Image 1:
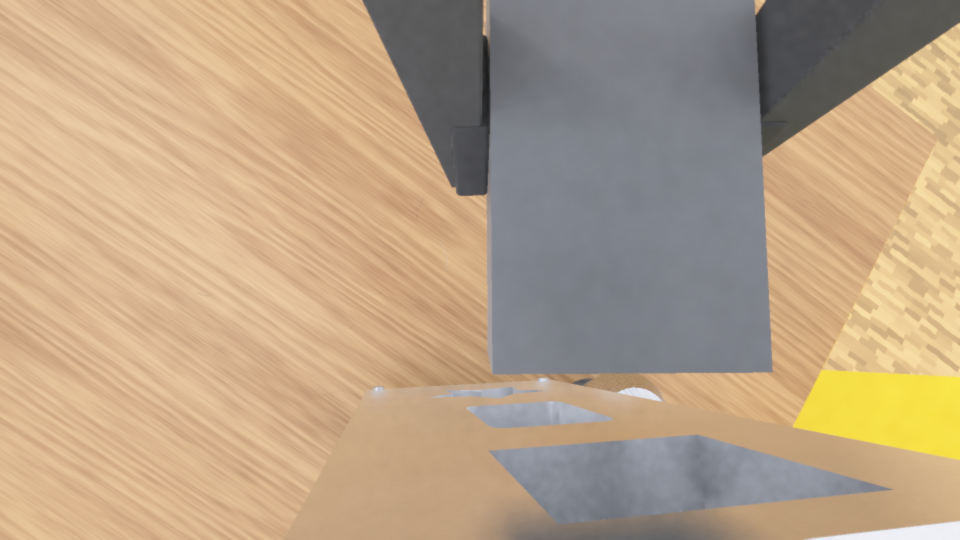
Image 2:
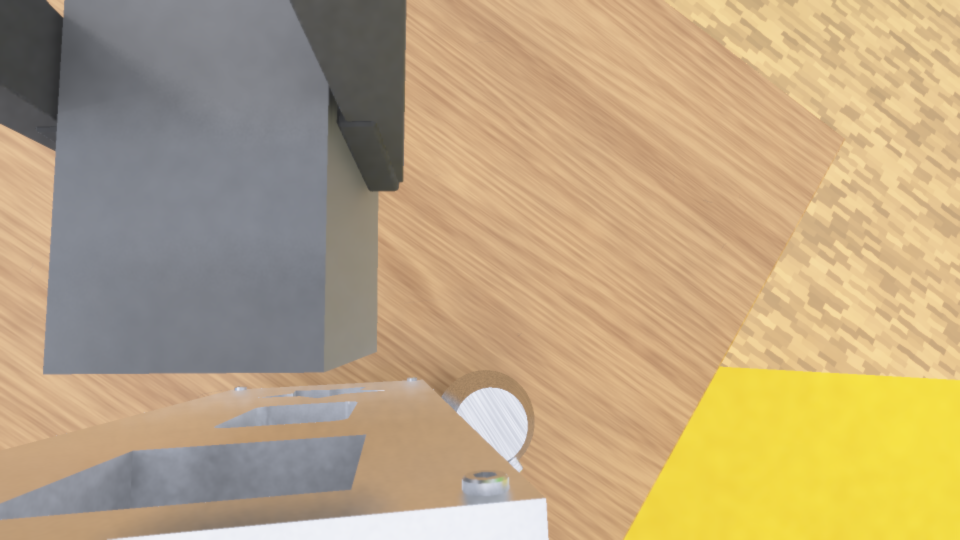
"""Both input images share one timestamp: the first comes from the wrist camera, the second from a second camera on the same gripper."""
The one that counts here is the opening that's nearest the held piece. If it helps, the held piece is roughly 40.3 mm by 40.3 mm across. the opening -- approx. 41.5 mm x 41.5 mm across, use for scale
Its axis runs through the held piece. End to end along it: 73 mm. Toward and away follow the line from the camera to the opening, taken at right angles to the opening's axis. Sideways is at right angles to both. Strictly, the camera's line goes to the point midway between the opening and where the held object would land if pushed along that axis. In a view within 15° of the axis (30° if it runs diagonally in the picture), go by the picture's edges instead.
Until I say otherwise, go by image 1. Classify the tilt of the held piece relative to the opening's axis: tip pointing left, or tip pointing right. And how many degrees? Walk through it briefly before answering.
Tip at (600, 360)
50 mm back along its center line: (594, 92)
If it were straight, that would be at (581, 99)
The difference has a component of 13.4 px right
At about 5.37 px/mm, that's 13.4 / 5.37 = 2.5 mm
Its back end leans asin(2.5 / 50) = 3° that way, so its tip points left
Final answer: left, 3°
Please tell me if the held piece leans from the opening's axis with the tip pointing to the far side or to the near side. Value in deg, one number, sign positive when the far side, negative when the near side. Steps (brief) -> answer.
If it were straight, the held piece would be seen about 88° from end-on
It's seen about 85° from end-on
Its back end leans 88 - 85 = 3° to the near side, so its tip points to the far side
Final answer: 3
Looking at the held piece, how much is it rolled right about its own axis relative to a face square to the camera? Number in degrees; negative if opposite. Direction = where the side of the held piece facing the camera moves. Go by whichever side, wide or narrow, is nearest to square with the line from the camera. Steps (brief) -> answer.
Across its tip, its midline runs from (489, 361) to (711, 360)
Square to the camera, that would run from (491, 359) to (720, 362)
So it's rolled about 13° right
Final answer: 13
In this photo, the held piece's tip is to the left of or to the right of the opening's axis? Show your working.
Tip at (600, 360), opening at (648, 466)
Gap along the axis ≈ 15.3 mm
Pushed straight in, it lands at (607, 448)
Its miss has a component of 39.9 px left
Scale that way ≈ 6.32 px/mm
Offset = 39.9 / 6.32 = 6.3 mm
Final answer: left
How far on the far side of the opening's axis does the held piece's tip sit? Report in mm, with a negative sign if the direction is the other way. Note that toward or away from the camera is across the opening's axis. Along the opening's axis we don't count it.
13.5
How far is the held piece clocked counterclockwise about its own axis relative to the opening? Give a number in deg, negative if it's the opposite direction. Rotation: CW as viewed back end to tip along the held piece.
-9
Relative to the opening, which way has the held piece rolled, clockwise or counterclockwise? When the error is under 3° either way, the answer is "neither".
clockwise
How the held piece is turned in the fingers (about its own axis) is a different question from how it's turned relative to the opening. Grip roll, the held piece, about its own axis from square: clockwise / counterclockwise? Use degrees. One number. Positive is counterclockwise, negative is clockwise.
0
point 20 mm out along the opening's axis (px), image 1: (637, 332)
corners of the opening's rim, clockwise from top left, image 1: (488, 450), (697, 434), (894, 489), (558, 524)
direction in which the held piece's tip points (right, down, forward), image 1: [0.01, 1.00, -0.08]
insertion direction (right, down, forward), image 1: [0.04, 0.99, -0.14]
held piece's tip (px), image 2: (244, 360)
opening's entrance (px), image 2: (219, 466)
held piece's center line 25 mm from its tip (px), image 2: (248, 224)
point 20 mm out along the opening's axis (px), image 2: (222, 332)
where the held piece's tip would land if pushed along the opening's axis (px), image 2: (243, 448)
